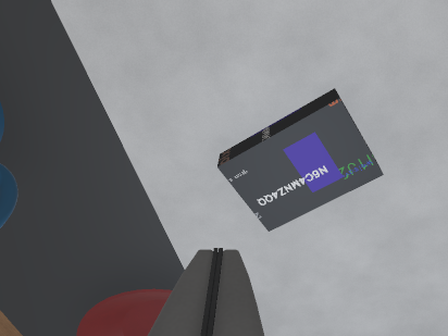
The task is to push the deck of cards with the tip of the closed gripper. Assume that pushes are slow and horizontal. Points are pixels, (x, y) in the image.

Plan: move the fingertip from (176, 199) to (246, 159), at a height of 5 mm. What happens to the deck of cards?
It slides, and turns clockwise by about 15° (seen from above).
